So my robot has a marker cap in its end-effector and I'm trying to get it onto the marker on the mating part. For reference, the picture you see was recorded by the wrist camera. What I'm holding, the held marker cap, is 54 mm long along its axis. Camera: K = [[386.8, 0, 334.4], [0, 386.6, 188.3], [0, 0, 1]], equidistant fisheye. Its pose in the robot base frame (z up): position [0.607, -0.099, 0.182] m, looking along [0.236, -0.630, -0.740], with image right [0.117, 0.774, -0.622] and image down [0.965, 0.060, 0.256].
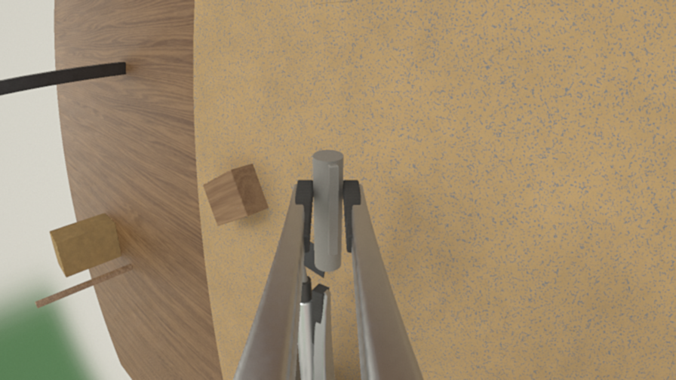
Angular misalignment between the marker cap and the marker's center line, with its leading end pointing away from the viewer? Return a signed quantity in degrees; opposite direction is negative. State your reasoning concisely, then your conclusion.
Leading end at [328, 263]
50 mm back along its center line: [328, 164]
If it were straight, that would be at [328, 164]
The difference has a component of 0.0 px away from the viewer
At about 1.01 px/mm, that's 0.0 / 1.01 = 0.0 mm
Its tail end leans asin(0.0 / 50) = 0° that way
So: 0
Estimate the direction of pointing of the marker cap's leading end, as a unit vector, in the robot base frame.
[0.96, -0.24, -0.11]
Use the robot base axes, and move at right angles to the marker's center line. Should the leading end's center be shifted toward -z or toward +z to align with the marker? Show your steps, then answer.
Move to the right ≈ -11.8 mm, along [0.11, 0.74, -0.67]
Move away from the viewer ≈ 5.8 mm, along [-0.24, -0.63, -0.74]
z: -11.8 × -0.67 + 5.8 × -0.74 = 3.6 mm
So: +z
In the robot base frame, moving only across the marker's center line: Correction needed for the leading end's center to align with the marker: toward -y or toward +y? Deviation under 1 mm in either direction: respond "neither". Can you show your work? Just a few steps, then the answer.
Move to the right ≈ -11.8 mm, along [0.11, 0.74, -0.67]
Move away from the viewer ≈ 5.8 mm, along [-0.24, -0.63, -0.74]
y: -11.8 × 0.74 + 5.8 × -0.63 = -12.4 mm
So: -y
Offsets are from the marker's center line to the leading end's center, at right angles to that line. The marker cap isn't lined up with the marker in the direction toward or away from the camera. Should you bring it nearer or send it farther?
Farther
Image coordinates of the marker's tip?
[303, 267]
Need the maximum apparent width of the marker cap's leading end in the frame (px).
26
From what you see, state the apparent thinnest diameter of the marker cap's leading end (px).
16
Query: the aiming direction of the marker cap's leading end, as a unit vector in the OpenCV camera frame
[-0.01, 0.89, 0.46]
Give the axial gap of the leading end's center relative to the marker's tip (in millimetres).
6.6
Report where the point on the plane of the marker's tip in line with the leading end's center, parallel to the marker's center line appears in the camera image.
[328, 274]
